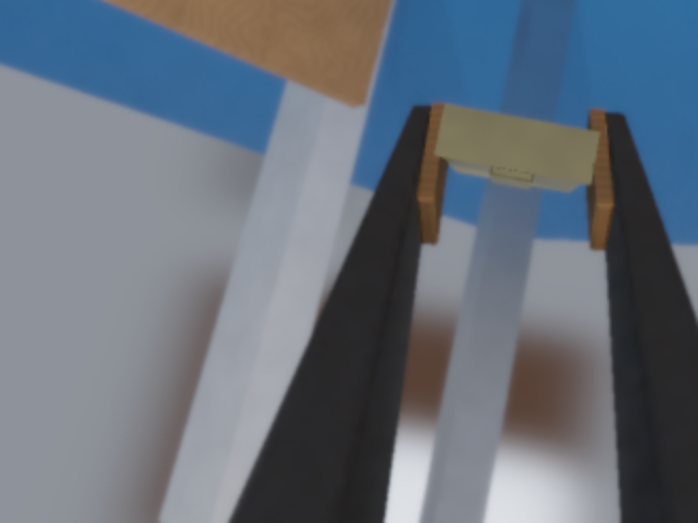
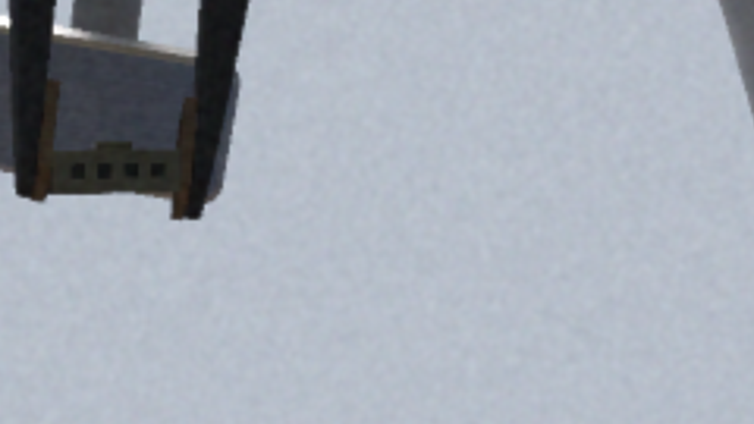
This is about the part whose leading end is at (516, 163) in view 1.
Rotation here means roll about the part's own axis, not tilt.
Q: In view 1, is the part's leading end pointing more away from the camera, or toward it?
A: away
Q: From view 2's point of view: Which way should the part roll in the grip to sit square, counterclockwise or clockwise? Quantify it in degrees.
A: 8° clockwise
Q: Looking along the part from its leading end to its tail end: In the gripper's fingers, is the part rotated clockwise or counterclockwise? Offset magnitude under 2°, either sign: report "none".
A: counterclockwise
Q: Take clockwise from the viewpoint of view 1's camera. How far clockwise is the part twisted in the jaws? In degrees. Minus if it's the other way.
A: 8
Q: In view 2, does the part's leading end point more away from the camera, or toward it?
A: toward
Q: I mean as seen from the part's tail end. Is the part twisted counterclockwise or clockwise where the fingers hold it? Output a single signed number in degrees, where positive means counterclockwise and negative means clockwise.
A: -8
